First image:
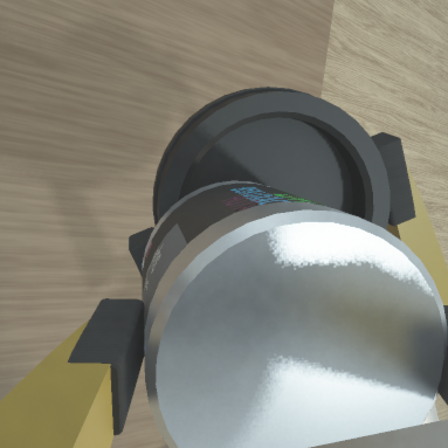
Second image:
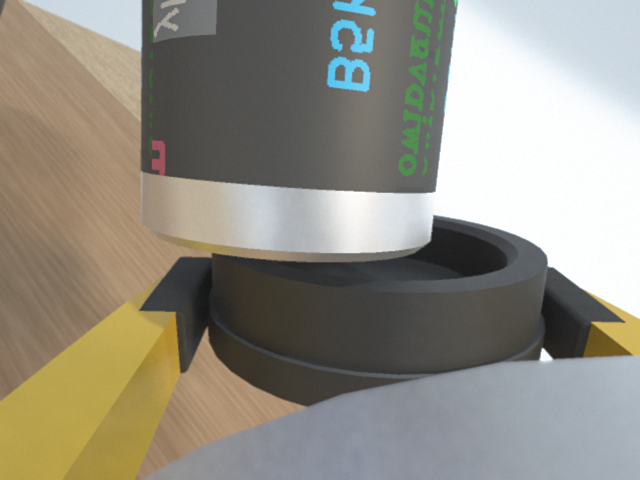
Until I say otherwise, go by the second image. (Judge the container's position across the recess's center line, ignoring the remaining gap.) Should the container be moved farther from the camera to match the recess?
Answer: Yes
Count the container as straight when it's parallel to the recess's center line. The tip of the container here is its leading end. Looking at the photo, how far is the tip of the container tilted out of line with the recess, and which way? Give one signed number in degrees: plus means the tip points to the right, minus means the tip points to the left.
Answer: -2°
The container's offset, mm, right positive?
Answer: -20 mm
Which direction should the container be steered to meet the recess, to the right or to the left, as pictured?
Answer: It should be steered to the right.
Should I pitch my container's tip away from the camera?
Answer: Yes.
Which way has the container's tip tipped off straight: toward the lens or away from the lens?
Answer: Toward the lens, by 4°.
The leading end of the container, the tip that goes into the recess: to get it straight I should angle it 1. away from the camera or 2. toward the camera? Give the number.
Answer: 1
